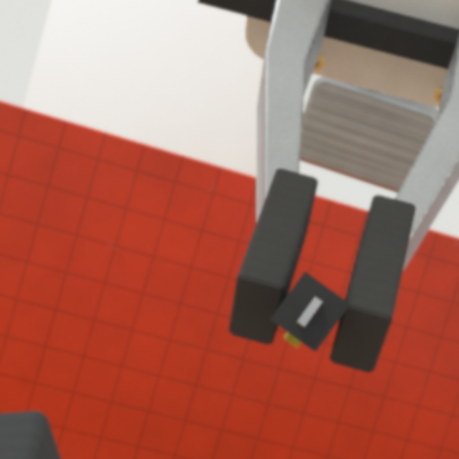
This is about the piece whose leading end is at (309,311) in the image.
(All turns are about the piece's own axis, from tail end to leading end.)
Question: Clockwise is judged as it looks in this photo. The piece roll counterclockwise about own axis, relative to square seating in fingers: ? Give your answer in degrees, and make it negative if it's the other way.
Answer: -20.4
